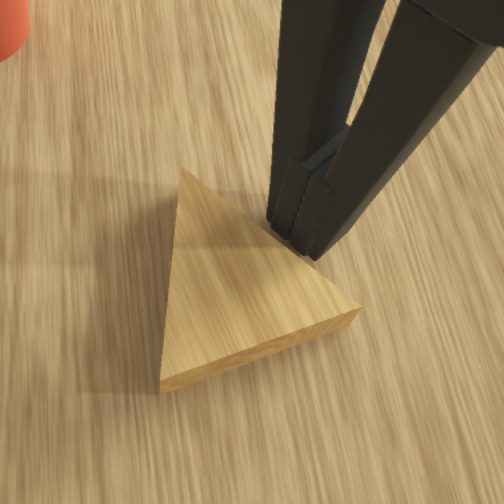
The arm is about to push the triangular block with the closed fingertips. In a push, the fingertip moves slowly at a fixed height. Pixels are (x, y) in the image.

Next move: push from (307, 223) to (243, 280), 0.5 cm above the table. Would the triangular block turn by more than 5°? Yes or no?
No
